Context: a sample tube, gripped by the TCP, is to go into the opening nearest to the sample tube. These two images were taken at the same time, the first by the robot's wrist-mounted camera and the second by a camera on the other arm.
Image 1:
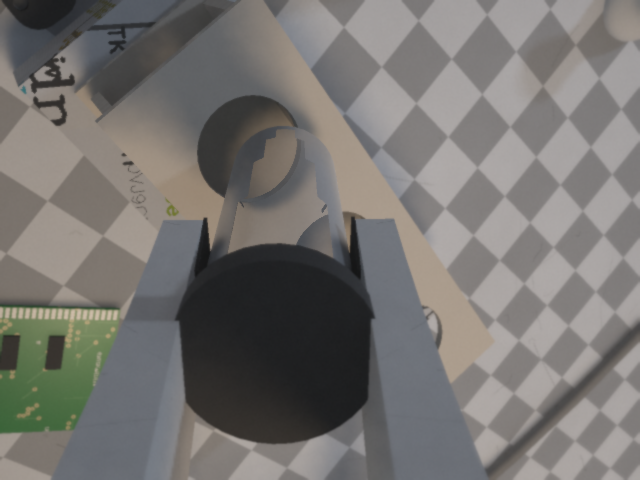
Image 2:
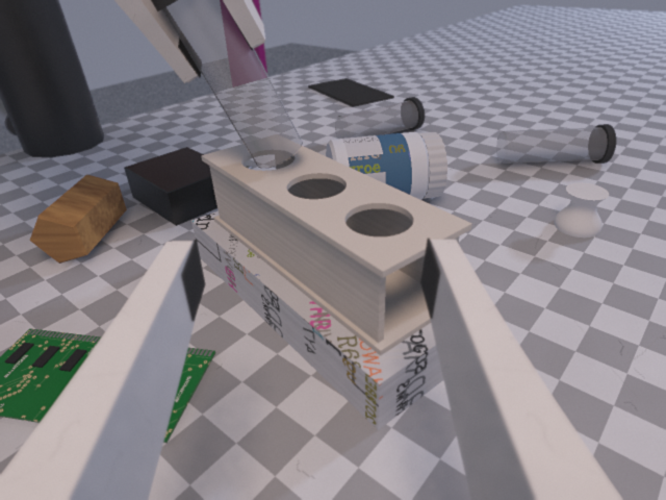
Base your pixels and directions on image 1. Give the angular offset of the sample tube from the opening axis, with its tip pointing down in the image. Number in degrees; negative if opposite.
-1
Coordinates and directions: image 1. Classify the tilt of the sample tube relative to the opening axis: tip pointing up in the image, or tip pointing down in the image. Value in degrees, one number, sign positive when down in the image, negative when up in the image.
-1
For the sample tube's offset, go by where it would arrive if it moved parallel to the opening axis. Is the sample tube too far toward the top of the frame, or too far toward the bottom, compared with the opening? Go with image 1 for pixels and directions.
Too far toward the bottom
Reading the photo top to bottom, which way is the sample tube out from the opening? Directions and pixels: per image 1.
Toward the bottom
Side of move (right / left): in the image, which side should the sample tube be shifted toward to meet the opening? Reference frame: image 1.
Left
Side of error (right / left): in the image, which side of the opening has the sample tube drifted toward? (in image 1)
Right
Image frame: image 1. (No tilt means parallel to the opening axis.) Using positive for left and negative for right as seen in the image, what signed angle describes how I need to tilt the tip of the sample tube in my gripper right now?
23°
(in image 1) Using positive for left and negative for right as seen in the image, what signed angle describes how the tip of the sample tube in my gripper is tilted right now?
-23°
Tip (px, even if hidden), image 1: [284, 175]
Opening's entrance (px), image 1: [250, 150]
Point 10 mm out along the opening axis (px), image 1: [265, 160]
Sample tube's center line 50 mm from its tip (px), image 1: [280, 260]
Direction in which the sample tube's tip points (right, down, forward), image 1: [-0.03, -0.39, 0.92]
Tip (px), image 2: [280, 154]
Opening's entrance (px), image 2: [268, 159]
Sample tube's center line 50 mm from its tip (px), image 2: [225, 57]
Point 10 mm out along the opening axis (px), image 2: [266, 140]
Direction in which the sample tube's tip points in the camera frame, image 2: [0.42, 0.74, 0.54]
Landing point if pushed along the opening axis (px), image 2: [281, 163]
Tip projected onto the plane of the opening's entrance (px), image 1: [277, 170]
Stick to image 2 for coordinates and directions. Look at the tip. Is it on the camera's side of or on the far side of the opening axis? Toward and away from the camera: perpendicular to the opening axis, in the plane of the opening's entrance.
Camera's side
